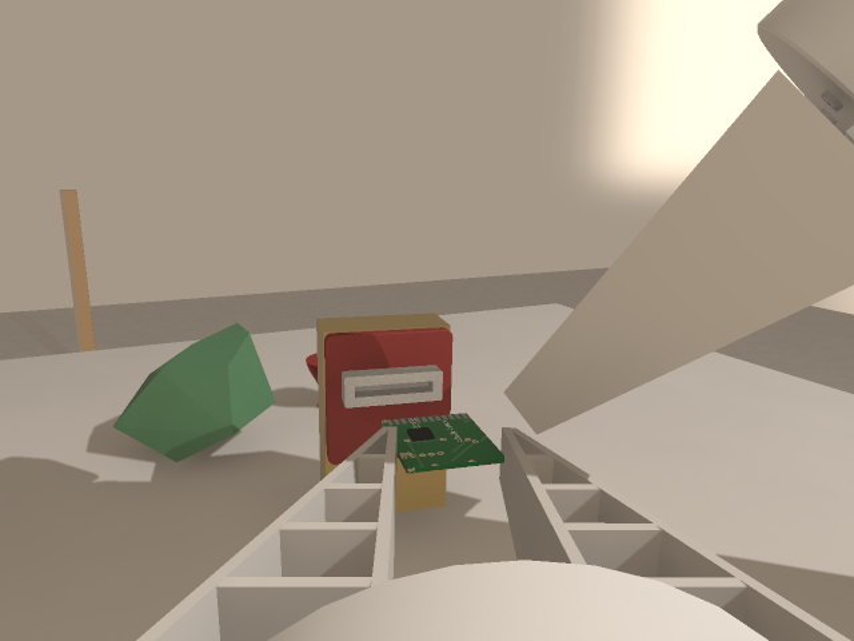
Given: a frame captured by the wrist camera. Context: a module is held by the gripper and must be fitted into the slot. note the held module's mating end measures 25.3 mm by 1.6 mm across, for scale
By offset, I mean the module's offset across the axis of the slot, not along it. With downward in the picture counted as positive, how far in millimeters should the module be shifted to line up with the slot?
+4.5 mm
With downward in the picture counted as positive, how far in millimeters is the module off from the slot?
-4.5 mm
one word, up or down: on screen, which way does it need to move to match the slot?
down
